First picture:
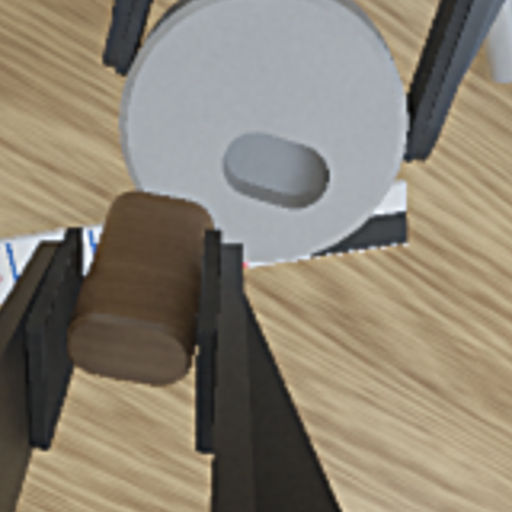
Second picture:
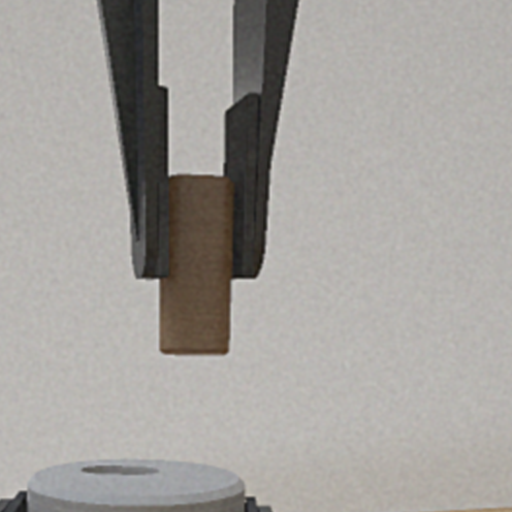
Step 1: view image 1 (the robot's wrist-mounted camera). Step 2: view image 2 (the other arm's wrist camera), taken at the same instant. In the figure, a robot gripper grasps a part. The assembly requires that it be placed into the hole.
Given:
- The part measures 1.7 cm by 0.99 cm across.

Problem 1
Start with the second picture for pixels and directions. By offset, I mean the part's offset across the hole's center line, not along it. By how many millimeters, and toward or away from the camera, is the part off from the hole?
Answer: 4 mm away from the camera.
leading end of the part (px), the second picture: [194, 354]
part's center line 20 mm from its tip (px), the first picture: [145, 283]
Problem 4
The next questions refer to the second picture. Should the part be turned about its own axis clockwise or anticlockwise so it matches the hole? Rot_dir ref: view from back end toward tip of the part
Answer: clockwise
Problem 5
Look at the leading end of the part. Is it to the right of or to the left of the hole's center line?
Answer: right
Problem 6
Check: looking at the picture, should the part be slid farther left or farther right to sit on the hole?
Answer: Farther left
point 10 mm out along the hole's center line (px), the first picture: [275, 189]
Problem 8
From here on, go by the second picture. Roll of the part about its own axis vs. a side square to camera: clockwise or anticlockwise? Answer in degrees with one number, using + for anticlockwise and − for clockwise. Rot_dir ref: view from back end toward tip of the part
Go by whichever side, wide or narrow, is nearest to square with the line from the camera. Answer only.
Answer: 7
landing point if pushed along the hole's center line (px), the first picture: [175, 166]
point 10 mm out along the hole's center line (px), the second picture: [120, 428]
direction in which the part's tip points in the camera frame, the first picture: [0.09, -0.49, 0.86]
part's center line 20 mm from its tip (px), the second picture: [196, 265]
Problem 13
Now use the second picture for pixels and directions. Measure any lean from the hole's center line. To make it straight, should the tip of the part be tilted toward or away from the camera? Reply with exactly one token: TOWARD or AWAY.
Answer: AWAY
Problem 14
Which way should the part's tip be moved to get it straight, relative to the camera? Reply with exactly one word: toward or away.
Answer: away
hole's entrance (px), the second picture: [120, 470]
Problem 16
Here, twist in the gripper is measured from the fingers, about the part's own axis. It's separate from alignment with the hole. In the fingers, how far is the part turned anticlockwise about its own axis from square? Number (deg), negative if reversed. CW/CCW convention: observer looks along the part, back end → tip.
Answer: -9
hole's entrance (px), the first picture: [275, 171]
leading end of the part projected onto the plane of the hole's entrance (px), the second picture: [191, 468]
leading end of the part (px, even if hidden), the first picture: [161, 221]
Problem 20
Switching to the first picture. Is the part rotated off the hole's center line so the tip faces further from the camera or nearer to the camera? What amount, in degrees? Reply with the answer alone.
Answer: nearer, 6 deg
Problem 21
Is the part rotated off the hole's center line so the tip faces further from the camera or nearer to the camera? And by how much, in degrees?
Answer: nearer, 6 deg
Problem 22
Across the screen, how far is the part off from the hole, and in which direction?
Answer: 18 mm to the left
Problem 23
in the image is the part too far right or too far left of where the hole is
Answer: too far left
